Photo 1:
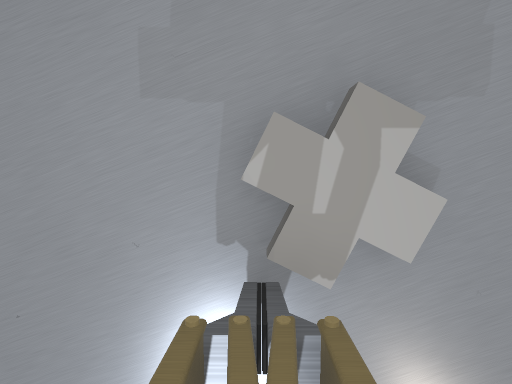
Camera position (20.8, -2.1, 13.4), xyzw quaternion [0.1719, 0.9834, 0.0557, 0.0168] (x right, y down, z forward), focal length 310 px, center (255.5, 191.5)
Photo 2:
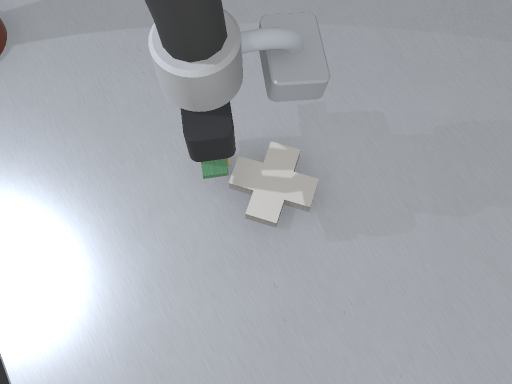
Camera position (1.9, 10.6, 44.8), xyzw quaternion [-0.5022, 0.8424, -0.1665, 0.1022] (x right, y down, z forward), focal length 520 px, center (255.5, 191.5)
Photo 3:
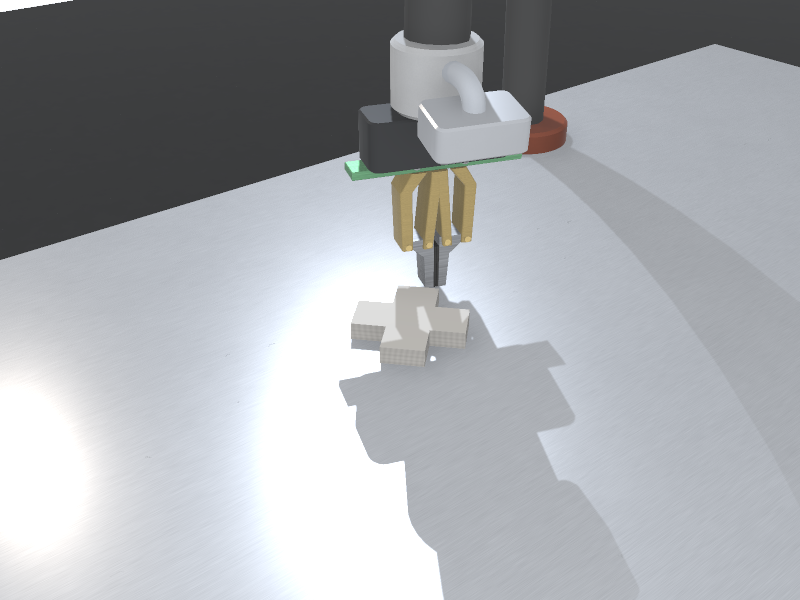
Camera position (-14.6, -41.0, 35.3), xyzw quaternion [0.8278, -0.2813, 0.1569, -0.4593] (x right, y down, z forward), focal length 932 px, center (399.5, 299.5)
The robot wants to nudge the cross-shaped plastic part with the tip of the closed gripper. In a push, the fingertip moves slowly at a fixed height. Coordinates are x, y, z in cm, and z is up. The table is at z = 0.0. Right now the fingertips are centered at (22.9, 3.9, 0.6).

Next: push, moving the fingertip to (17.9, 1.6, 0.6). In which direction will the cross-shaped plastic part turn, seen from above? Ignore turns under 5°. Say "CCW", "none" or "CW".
CCW

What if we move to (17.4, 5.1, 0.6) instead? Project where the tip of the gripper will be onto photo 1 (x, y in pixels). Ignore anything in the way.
(389, 287)

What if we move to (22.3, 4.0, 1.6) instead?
(276, 312)
